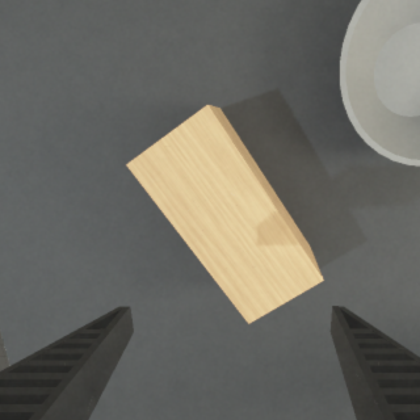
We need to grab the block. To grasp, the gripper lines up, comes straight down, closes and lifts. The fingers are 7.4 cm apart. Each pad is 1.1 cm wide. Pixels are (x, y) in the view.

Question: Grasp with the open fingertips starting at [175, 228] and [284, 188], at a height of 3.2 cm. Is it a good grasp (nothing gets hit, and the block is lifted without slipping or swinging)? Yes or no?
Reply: Yes
